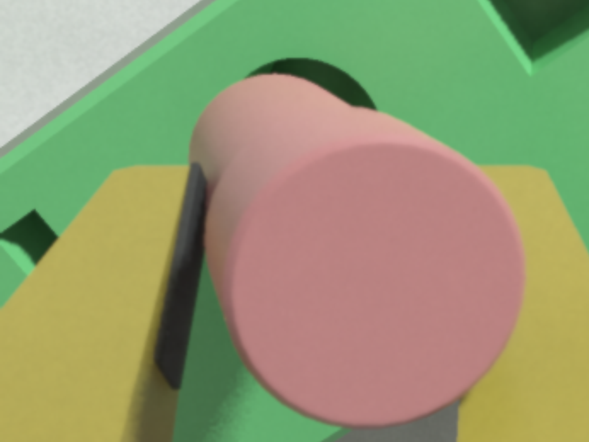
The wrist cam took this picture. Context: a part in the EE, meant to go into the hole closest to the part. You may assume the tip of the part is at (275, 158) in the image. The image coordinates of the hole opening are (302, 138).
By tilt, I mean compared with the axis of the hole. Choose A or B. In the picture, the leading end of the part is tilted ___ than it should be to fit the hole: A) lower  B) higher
A

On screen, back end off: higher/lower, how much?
Higher, 5°

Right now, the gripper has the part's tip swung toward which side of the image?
Left

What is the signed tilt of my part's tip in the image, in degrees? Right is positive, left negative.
-20°

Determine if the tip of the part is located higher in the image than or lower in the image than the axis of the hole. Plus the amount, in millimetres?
0 mm
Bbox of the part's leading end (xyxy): [188, 74, 359, 240]
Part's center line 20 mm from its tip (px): (306, 196)
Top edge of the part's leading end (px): (268, 74)
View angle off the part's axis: 12 degrees
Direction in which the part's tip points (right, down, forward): [-0.34, -0.23, 0.91]
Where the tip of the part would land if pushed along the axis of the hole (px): (294, 137)
